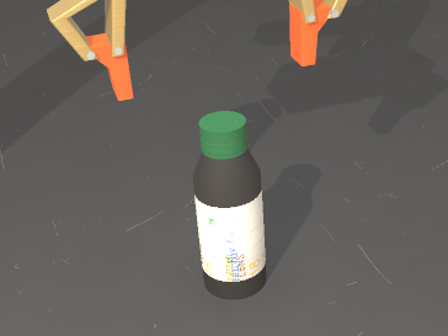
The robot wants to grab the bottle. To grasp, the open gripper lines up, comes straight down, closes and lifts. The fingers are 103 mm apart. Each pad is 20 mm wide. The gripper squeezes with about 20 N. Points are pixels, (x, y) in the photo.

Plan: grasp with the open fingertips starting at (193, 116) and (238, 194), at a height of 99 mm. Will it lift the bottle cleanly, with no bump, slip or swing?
Yes.
